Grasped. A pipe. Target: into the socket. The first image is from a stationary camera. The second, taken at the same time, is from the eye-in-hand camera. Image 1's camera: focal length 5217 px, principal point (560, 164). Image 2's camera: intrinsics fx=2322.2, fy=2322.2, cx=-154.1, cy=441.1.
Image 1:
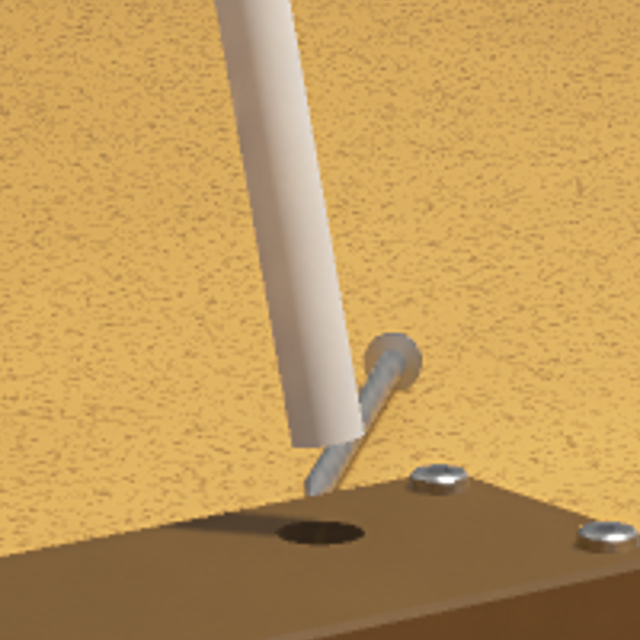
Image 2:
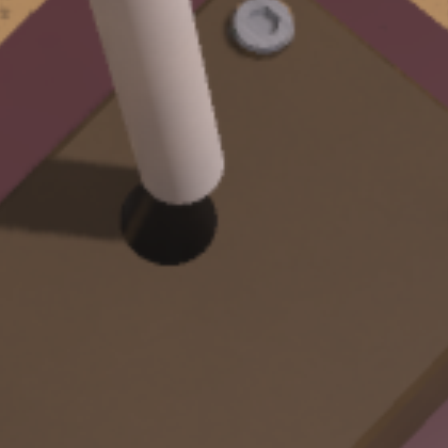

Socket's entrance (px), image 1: (320, 532)
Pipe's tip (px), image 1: (328, 439)
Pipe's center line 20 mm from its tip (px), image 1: (290, 220)
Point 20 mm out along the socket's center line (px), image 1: (320, 314)
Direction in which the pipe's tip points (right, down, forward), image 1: [0.16, 0.98, 0.12]
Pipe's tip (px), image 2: (181, 166)
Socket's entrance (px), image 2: (168, 220)
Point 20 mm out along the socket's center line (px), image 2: (187, 117)
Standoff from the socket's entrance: 8.3 mm
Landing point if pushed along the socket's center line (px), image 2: (174, 206)
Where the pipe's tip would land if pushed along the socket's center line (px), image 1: (327, 529)
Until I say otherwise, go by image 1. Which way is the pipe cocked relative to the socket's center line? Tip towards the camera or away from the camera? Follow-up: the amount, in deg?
5° towards
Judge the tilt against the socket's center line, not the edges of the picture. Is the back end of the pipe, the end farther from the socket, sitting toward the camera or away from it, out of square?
Away from it
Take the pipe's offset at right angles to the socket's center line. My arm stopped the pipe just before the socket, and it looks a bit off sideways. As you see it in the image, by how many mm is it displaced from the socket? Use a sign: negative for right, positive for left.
-0.7 mm
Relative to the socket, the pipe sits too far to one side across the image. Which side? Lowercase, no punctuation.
right
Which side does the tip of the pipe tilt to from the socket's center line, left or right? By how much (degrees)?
10° right
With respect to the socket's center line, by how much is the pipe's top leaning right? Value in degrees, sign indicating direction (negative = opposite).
-10
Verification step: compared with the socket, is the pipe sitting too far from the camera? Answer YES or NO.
YES
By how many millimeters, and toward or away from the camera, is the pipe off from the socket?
1.1 mm away from the camera.
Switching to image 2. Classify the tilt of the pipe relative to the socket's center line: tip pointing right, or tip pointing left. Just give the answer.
Right
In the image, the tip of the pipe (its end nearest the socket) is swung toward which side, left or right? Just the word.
right
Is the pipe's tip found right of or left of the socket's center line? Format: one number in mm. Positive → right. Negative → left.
0.3
